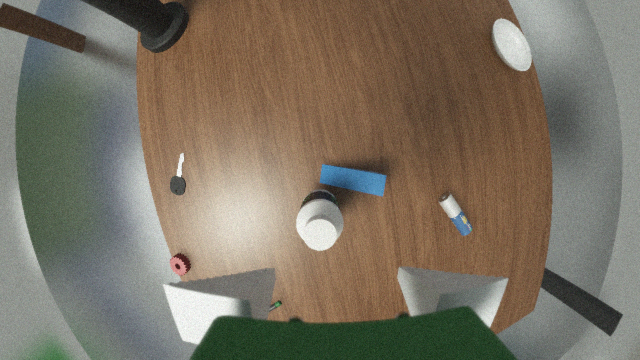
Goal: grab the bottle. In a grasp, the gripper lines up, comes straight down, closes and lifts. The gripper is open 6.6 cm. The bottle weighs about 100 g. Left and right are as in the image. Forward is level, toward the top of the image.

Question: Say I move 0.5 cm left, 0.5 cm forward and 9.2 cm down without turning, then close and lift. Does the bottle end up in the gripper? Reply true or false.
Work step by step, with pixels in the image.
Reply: Open fingertips: (288, 218) and (361, 218)
Their height above the table: 8.6 cm
Way in: clear.
The fingers overlap it by 1.7 cm from their tips.
Width at the pads: 2.7 cm
Once gripped, the pads press on it about 10° from head-on.
Weight: about 100 g
Center of mass: (319, 216), 1.0 cm horizontally from the middle of where it's gripped
The pads can hold that.
Answer: true
